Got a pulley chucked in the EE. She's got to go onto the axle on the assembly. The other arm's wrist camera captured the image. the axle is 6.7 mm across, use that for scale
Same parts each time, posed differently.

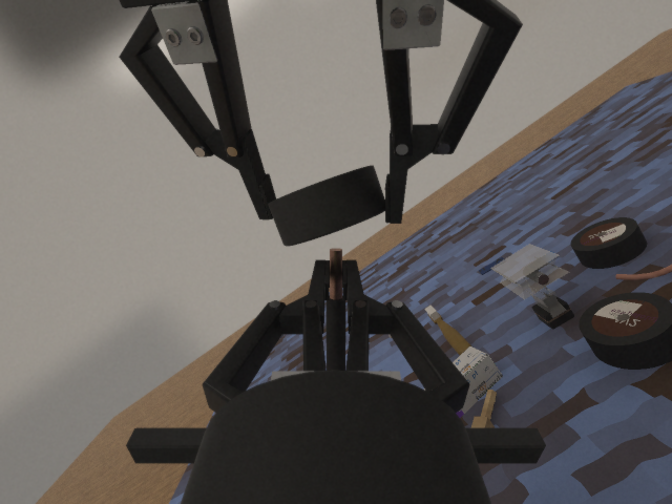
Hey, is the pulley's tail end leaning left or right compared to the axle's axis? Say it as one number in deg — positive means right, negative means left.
-19.9

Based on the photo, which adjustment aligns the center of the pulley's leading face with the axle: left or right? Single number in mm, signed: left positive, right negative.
0
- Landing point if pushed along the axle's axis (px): [335, 253]

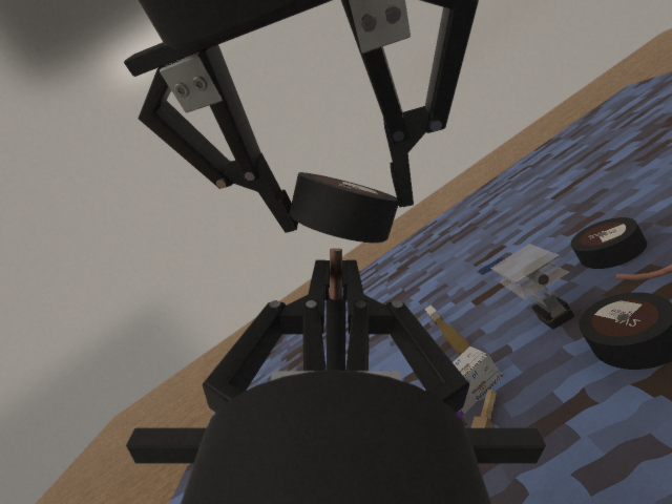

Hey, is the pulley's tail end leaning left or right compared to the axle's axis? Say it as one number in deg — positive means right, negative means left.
+14.4

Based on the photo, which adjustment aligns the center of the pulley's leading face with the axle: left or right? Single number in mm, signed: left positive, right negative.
+1
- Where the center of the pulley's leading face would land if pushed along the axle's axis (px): [338, 247]

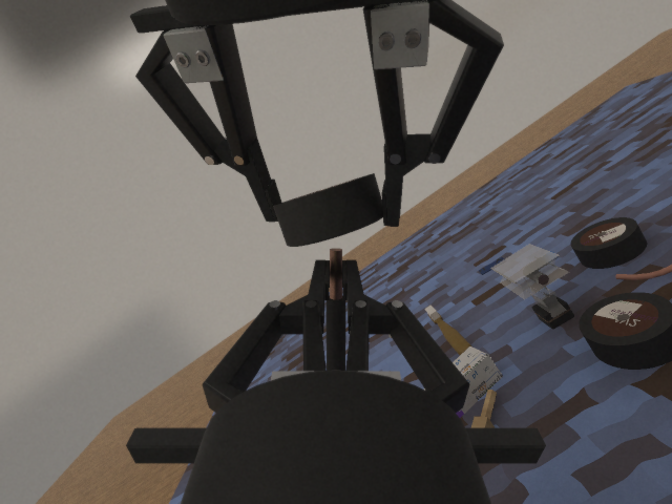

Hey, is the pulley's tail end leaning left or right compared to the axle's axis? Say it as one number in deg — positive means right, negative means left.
-17.6

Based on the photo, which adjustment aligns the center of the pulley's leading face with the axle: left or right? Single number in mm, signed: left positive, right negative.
0
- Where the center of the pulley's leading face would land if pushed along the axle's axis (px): [336, 248]

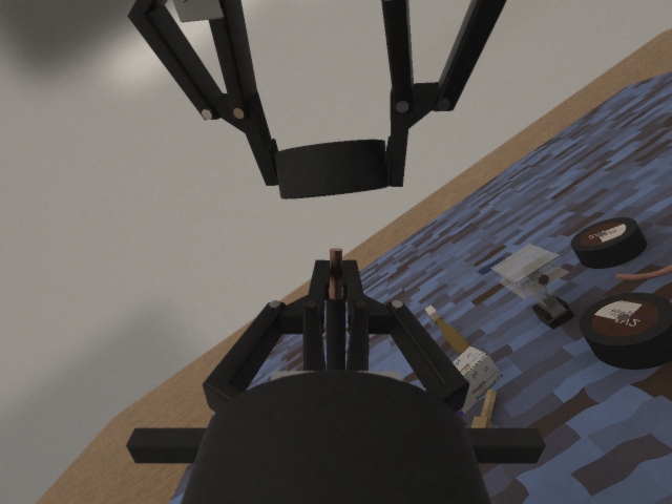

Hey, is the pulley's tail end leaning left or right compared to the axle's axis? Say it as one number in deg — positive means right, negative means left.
-6.3

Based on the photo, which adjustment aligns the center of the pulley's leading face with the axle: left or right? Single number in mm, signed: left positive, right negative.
-1
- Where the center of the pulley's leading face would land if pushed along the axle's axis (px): [334, 250]
